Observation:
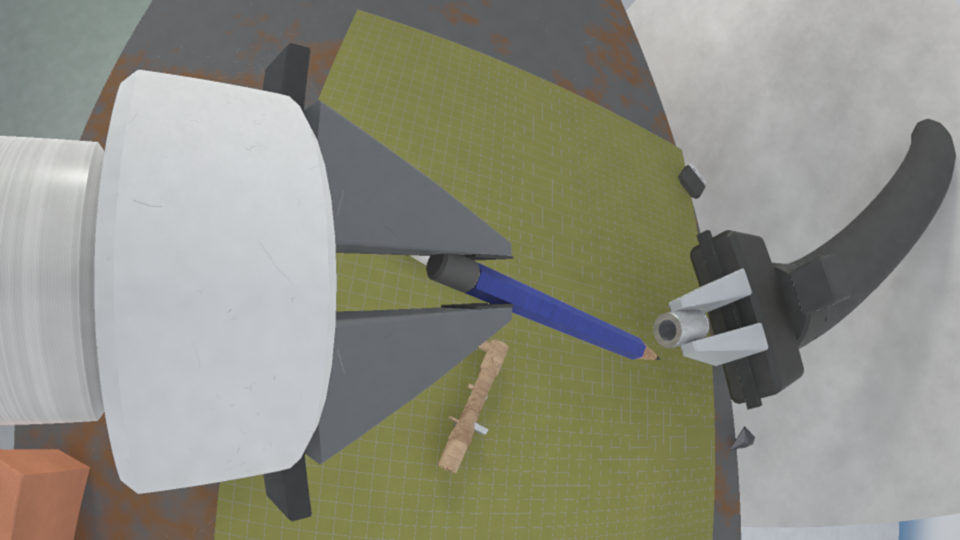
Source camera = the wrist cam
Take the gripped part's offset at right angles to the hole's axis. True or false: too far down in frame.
True
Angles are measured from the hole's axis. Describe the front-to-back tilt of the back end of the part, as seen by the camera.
Leaning toward the camera
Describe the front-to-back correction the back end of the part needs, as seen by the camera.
Leaning away from the camera
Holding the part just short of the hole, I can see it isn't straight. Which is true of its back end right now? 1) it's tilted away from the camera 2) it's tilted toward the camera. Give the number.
2
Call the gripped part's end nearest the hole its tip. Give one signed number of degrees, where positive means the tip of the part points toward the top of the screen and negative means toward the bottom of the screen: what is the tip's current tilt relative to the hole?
-17
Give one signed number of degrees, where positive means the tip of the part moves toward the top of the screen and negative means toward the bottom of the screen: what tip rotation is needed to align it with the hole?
17
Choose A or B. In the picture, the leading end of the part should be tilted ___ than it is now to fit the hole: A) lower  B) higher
B
